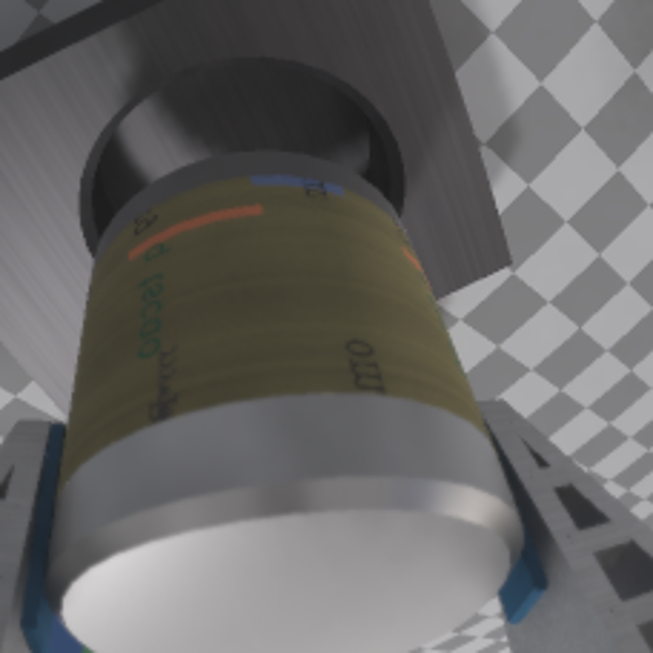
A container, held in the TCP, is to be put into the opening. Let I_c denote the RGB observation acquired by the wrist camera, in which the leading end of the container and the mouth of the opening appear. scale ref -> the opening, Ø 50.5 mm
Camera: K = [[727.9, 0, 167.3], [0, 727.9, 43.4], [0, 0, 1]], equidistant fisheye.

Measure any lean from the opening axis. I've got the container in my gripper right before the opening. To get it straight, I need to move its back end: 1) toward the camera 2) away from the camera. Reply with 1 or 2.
1
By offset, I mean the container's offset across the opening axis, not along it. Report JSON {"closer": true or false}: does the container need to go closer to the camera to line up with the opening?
{"closer": true}
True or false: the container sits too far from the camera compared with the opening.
True
